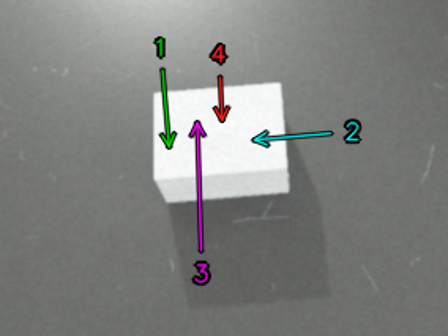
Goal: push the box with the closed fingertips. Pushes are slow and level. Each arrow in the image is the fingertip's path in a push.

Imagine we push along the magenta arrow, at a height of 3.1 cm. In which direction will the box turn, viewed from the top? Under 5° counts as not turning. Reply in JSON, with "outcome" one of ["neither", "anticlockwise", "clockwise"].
{"outcome": "clockwise"}
